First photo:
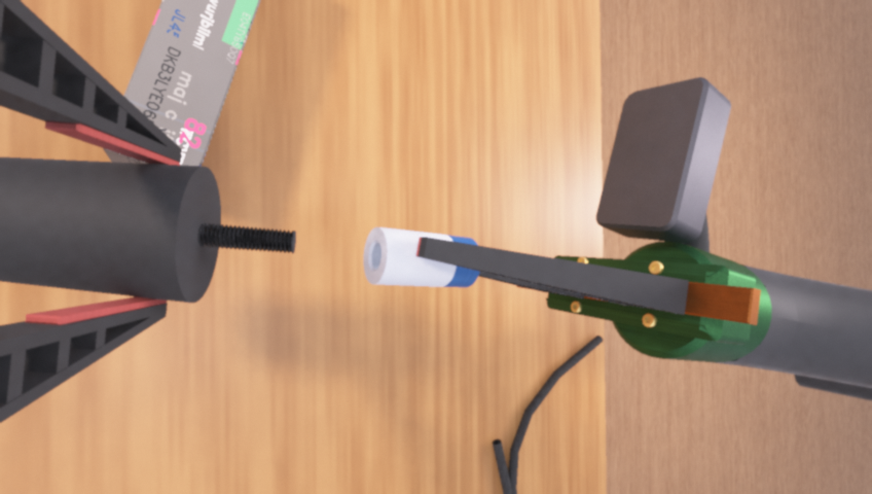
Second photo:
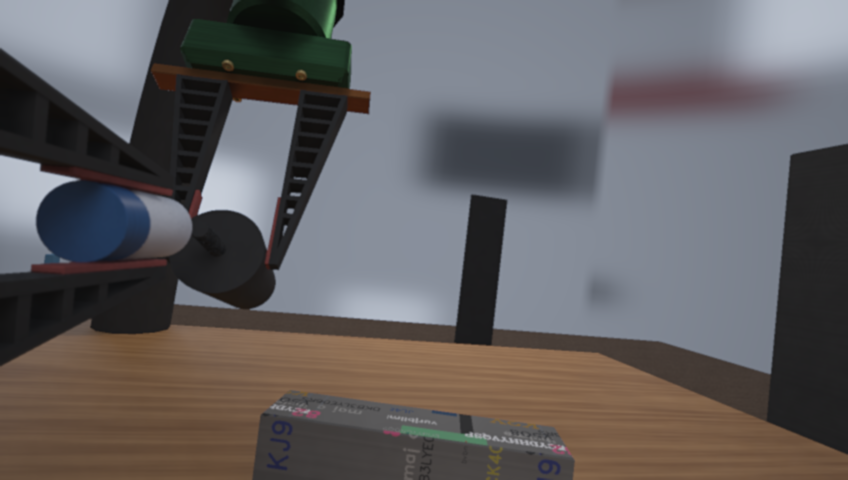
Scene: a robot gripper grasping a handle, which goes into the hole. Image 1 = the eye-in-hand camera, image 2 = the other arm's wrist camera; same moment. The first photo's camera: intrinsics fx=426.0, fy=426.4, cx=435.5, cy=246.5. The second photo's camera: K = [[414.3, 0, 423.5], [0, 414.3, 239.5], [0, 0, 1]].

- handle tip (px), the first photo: [294, 242]
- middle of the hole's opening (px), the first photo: [374, 255]
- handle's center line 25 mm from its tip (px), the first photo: [185, 233]
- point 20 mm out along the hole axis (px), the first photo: [302, 250]
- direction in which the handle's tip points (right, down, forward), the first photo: [0.97, 0.08, 0.22]
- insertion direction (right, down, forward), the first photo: [0.84, 0.08, 0.53]
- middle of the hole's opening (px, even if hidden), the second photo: [159, 227]
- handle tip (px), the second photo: [199, 228]
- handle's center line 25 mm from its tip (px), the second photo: [220, 252]
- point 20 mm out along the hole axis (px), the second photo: [189, 229]
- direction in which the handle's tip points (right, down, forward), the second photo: [0.17, -0.34, -0.93]
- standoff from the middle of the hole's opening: 2.21 cm
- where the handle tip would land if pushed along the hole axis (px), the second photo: [167, 226]
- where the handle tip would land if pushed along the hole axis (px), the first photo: [375, 248]
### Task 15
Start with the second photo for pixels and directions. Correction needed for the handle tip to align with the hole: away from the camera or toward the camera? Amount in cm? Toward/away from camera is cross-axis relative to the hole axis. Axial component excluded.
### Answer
0.19 cm away
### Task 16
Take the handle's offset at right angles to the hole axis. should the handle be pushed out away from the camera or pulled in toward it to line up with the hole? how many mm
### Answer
pushed out away from the camera, 1.9 mm
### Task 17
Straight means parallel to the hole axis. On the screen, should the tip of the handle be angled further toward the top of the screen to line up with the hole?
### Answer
No
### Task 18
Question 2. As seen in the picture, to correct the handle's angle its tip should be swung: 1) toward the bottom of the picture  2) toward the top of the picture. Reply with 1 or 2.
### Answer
1
